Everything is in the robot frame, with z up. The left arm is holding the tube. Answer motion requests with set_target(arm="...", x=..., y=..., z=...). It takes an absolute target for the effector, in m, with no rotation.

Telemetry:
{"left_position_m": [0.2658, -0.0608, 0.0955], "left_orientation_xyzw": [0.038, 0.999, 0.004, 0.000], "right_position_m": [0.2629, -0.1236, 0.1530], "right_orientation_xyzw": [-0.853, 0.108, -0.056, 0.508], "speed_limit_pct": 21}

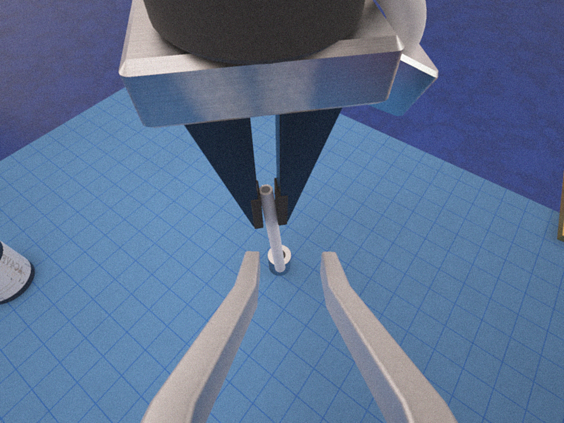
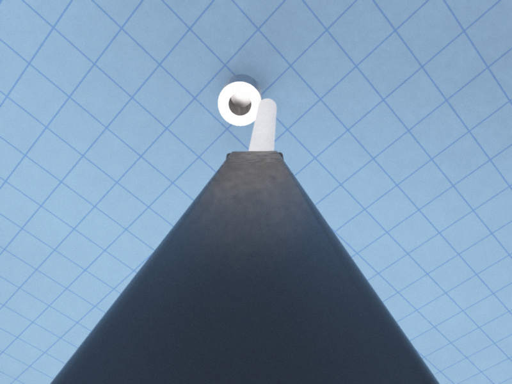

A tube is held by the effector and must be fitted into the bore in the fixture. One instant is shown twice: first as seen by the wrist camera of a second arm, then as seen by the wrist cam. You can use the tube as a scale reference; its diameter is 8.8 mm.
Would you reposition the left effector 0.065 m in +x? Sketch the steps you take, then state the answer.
Now at [0.2658, -0.0608, 0.0955]
Move by [0.0650, 0.0000, 0.0000]
x: 0.2658 + 0.0650 = 0.3308
y: -0.0608 + 0.0000 = -0.0608
z: 0.0955 + 0.0000 = 0.0955
=> set_target(arm="left", x=0.3308, y=-0.0608, z=0.0955)
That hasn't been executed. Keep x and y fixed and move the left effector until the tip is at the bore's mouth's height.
set_target(arm="left", x=0.2658, y=-0.0608, z=0.0940)
